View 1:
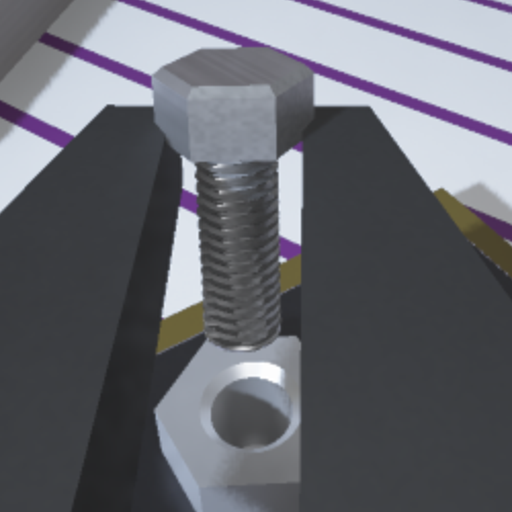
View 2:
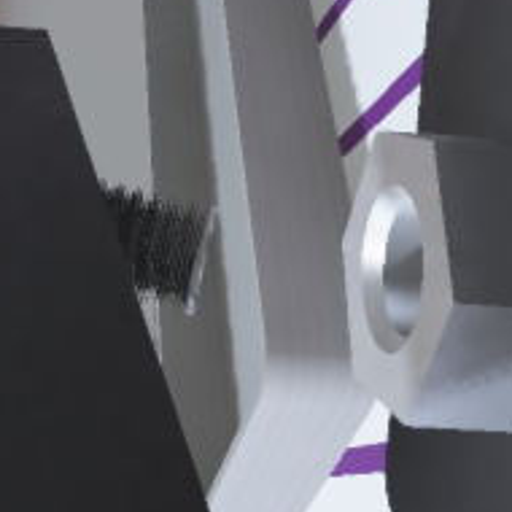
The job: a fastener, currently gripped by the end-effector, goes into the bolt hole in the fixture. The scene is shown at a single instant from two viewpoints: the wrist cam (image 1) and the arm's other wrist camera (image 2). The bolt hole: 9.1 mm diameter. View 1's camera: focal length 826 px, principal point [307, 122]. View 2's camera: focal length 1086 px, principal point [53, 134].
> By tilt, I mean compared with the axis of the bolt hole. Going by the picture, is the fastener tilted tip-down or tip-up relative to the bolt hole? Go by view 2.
tip-down
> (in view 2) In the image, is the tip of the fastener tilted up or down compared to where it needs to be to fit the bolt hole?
down
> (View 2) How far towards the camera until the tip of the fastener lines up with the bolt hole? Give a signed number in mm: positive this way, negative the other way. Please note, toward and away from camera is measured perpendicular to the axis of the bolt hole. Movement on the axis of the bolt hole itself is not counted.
0.3
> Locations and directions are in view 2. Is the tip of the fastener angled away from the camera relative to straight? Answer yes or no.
no
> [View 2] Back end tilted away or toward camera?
away
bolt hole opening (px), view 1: [251, 405]
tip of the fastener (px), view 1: [242, 330]
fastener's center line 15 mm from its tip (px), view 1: [237, 197]
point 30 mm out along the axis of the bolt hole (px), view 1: [238, 202]
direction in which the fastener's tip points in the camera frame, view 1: [0.00, 0.93, 0.37]
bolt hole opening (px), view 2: [390, 268]
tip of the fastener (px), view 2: [205, 260]
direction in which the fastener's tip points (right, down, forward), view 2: [0.96, 0.22, -0.16]
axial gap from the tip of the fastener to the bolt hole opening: 12.7 mm
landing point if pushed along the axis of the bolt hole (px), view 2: [388, 272]
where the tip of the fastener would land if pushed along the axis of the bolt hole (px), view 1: [247, 405]
